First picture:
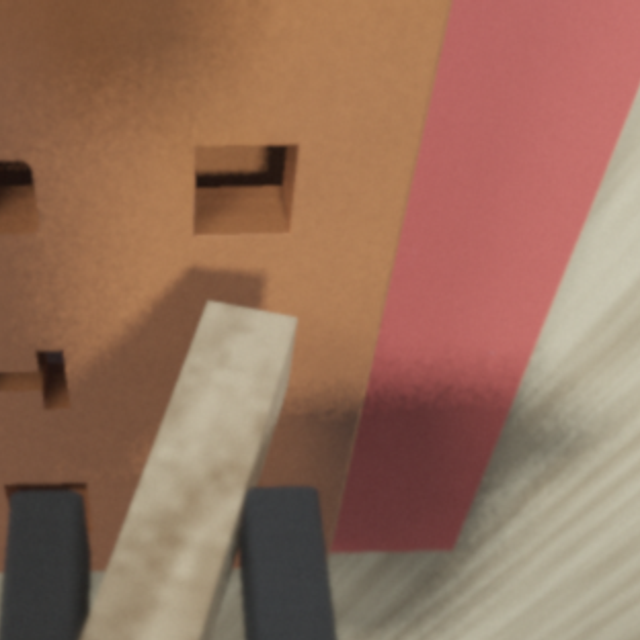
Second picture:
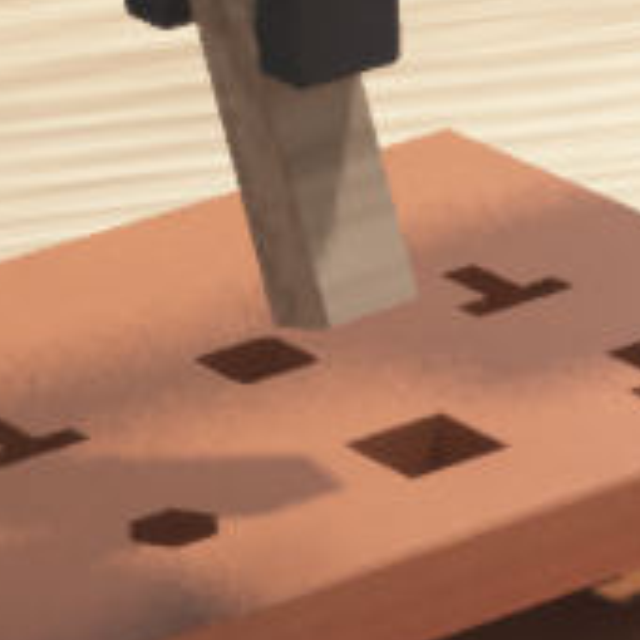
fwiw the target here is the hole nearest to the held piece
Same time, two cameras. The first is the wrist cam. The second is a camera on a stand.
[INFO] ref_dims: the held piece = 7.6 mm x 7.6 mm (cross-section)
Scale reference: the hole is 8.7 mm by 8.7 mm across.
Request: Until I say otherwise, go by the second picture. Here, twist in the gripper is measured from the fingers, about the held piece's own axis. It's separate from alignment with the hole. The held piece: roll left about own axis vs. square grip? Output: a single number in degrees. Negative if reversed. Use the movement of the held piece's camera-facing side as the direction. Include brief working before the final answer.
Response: Across its leading end, its midline runs from (302, 328) to (390, 297)
Square in the fingers, that would run from (302, 328) to (390, 297)
So it's rolled about 0°
Final answer: 0

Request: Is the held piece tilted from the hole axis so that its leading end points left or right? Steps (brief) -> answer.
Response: Leading end at (346, 312)
10 mm back along its center line: (311, 177)
If it were straight, that would be at (338, 181)
The difference has a component of 26.8 px left
At about 14.16 px/mm, that's 26.8 / 14.16 = 1.9 mm
Its rear end leans asin(1.9 / 10) = 11° that way, so its leading end points right
Final answer: Right

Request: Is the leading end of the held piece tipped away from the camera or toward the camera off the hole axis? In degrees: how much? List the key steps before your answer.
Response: If it were straight, the held piece would be seen about 68° from end-on
It's seen about 81° from end-on
Its rear end leans 81 - 68 = 13° away from the camera, so its leading end points toward the camera
Final answer: Toward, 13 deg

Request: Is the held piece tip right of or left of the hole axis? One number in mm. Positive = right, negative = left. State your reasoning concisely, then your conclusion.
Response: Leading end at (346, 312), hole at (426, 444)
Gap along the axis ≈ 12.0 mm
Pushed straight in, it lands at (356, 468)
Its miss has a component of 71.2 px left
Scale that way ≈ 13.89 px/mm
Offset = 71.2 / 13.89 = 5.1 mm
Final answer: -5.1

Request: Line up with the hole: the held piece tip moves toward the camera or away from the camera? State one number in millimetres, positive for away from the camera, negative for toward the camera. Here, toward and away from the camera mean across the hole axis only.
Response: 3.6

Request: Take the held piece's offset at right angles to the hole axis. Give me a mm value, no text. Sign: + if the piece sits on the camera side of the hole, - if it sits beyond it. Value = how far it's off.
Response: 3.6
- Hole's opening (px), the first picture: (244, 192)
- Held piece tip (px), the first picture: (249, 343)
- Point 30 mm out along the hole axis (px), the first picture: (269, 451)
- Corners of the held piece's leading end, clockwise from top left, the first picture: (208, 300), (297, 317), (288, 383), (205, 366)
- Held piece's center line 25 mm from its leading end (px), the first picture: (170, 578)
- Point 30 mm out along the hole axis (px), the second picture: (403, 53)
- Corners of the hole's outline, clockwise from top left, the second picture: (342, 443), (439, 411), (509, 446), (412, 478)
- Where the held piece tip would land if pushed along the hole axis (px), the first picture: (241, 253)

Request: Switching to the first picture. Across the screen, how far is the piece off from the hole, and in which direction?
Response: 0.7 mm to the left

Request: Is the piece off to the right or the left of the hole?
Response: It's off to the left.
